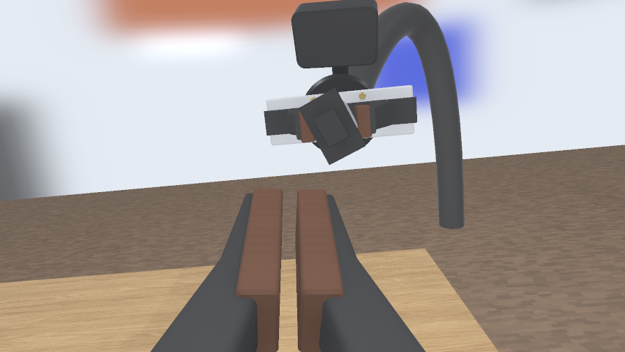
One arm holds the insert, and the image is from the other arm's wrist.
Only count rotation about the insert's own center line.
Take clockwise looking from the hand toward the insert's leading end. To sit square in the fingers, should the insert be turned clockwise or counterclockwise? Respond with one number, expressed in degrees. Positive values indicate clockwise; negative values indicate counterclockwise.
-24
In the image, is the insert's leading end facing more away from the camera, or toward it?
toward
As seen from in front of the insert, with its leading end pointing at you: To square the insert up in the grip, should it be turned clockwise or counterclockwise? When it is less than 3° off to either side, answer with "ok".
clockwise
